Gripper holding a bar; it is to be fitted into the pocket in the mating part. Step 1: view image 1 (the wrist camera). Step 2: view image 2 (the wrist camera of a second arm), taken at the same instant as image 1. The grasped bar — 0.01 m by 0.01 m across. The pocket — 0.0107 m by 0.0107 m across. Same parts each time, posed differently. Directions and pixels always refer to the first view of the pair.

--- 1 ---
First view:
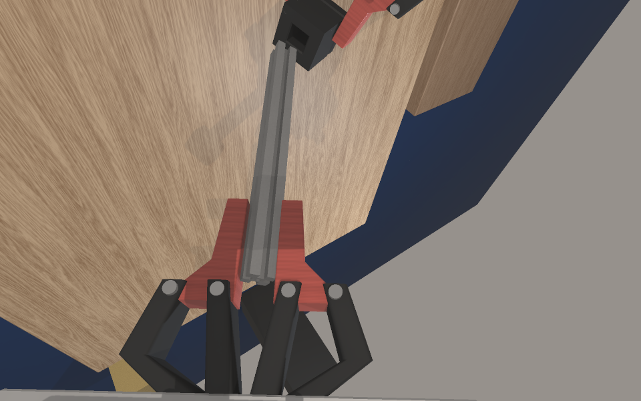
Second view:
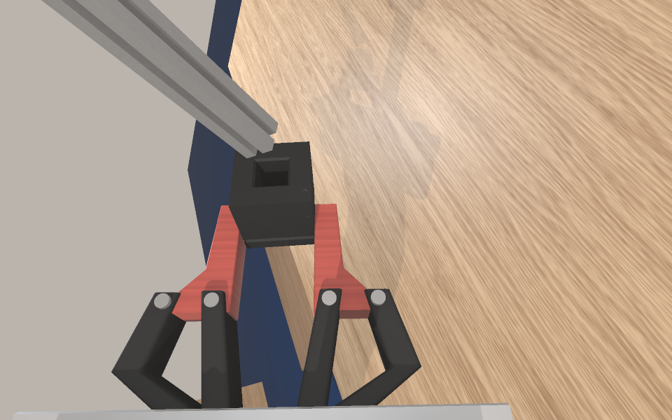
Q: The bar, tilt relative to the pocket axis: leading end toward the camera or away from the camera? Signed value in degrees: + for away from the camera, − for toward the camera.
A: 16

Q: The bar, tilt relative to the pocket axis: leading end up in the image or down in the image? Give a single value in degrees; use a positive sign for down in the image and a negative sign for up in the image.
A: -27

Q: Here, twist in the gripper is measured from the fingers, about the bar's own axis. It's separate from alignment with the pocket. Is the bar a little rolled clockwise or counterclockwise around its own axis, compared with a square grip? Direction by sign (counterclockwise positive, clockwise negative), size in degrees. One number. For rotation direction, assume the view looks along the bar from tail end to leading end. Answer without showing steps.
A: -31

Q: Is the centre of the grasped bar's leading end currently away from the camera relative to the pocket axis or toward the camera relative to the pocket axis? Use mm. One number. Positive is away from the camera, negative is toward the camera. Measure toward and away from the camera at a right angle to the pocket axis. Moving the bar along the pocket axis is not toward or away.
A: 0.9

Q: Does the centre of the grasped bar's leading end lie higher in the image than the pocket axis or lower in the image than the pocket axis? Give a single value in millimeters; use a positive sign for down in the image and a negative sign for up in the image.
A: 1.3

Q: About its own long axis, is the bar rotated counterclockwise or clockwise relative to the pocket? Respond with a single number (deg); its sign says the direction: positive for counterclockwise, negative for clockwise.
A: -11

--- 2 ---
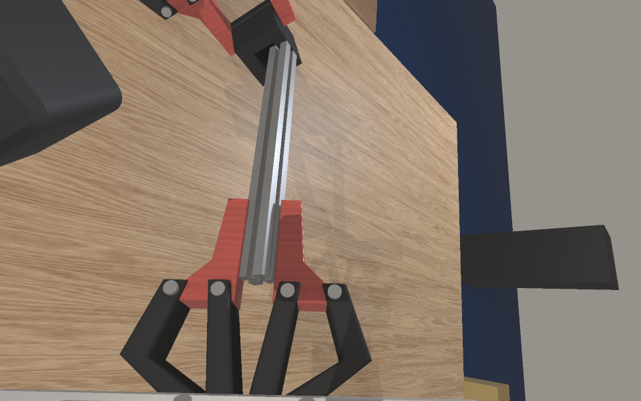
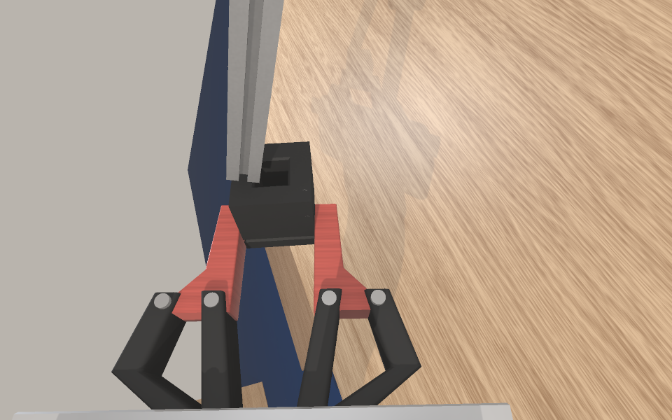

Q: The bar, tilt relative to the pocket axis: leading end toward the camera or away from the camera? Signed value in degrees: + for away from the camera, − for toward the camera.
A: -4

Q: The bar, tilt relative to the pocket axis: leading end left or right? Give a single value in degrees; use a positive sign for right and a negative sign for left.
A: 14

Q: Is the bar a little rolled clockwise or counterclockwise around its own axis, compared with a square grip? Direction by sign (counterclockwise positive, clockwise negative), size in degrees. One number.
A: 27

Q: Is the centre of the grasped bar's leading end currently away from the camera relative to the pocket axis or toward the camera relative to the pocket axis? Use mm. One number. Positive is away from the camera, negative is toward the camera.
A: -3.0

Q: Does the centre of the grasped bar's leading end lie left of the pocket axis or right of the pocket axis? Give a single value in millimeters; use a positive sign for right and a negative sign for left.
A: 7.7

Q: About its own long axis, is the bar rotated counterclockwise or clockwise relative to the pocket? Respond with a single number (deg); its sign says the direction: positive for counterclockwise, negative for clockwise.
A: 0

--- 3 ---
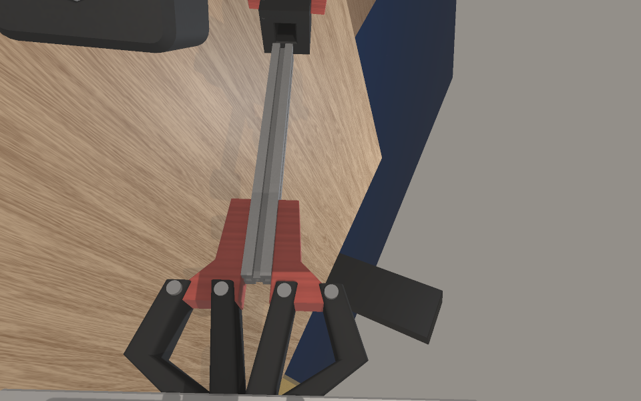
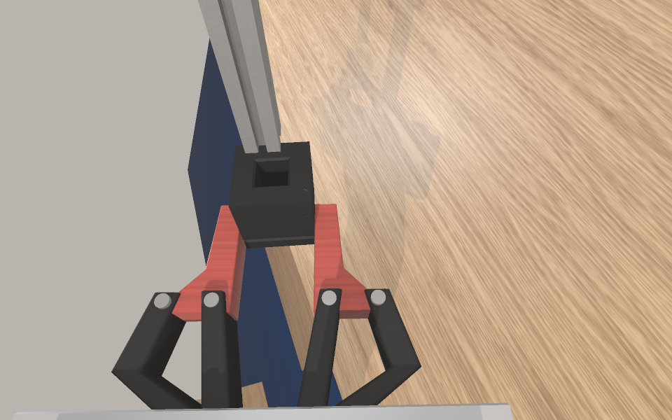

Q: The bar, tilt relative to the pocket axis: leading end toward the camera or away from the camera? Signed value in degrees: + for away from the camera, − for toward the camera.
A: 0

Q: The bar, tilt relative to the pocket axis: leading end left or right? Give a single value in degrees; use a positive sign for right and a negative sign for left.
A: 0

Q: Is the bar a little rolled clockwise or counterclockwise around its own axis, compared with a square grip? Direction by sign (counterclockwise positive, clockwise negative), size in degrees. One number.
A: 0

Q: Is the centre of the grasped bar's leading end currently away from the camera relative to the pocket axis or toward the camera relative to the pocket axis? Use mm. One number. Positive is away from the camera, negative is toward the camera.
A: 0.0

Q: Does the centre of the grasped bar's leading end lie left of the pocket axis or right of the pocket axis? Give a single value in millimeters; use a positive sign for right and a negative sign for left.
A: 0.0

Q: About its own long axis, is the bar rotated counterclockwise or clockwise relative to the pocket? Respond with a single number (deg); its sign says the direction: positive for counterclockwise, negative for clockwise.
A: 0

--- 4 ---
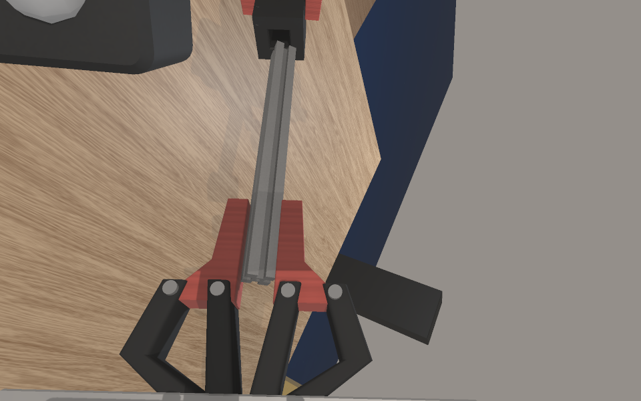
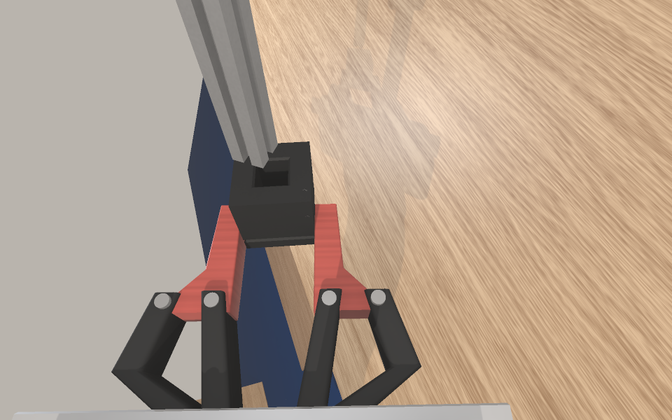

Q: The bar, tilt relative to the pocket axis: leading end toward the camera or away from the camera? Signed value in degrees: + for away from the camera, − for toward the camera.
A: 0

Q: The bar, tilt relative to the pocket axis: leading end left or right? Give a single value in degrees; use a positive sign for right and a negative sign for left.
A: 0

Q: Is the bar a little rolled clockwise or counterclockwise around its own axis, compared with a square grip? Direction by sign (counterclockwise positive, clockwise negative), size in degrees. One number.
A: -24

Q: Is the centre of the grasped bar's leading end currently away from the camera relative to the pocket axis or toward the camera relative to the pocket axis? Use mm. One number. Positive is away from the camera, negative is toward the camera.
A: -1.7

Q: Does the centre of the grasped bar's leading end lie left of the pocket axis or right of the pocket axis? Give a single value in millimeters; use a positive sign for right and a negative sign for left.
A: 2.7

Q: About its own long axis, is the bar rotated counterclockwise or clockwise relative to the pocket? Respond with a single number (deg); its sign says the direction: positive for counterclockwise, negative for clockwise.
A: -24

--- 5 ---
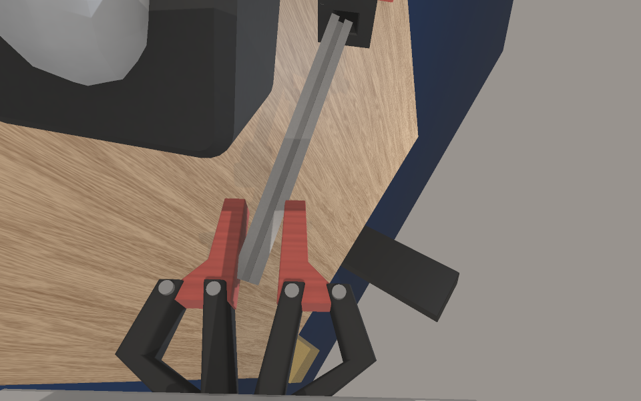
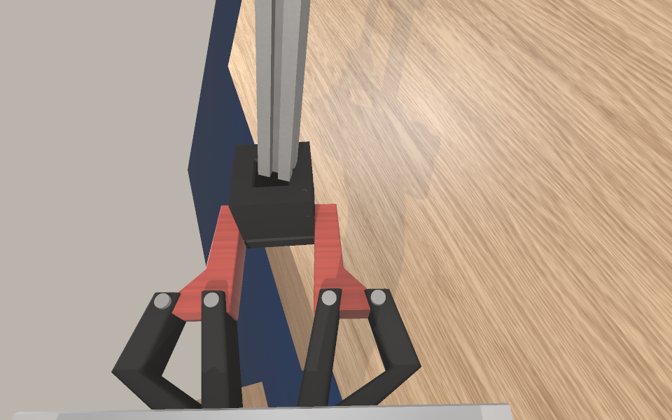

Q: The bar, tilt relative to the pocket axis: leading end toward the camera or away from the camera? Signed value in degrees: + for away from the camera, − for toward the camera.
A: -8

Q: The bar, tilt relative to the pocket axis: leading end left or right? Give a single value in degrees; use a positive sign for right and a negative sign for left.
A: 8

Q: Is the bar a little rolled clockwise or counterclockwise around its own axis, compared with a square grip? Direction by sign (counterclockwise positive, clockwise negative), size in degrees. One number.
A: -13

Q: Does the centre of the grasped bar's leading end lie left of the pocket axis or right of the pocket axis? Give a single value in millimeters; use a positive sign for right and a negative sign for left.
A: -2.5

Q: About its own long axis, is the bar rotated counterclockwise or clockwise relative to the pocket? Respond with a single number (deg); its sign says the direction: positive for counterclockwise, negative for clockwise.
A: -14

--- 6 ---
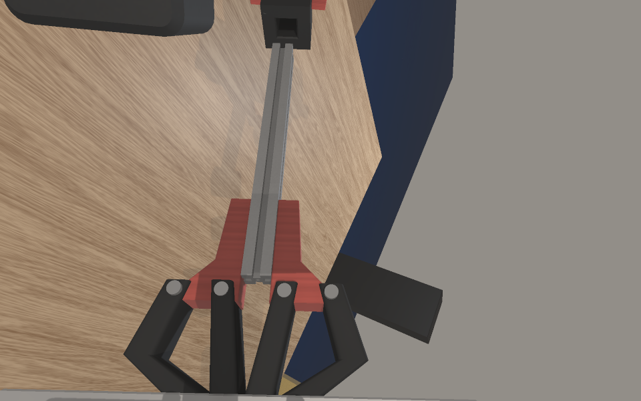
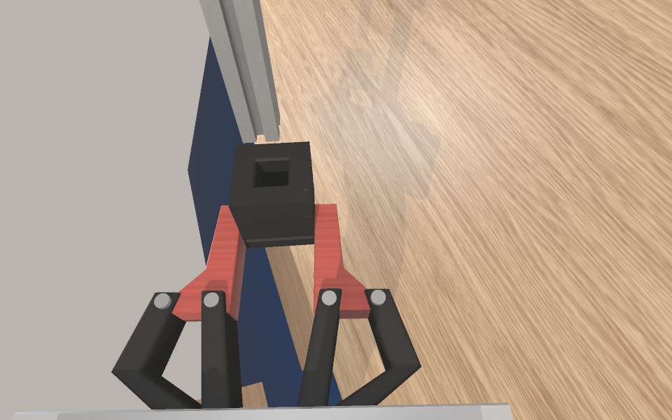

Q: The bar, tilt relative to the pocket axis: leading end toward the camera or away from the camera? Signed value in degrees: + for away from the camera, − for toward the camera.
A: 0

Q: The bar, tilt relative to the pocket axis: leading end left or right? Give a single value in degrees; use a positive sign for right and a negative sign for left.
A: 0

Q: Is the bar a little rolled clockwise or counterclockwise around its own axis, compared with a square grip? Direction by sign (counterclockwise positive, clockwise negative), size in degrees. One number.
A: 0

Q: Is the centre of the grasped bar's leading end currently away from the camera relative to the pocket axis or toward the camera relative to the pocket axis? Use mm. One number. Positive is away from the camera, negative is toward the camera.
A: -0.1

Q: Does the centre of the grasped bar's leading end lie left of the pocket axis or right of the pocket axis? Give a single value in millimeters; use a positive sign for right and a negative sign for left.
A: -0.3

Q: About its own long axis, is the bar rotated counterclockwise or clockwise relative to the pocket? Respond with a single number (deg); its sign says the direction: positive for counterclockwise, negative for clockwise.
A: 0
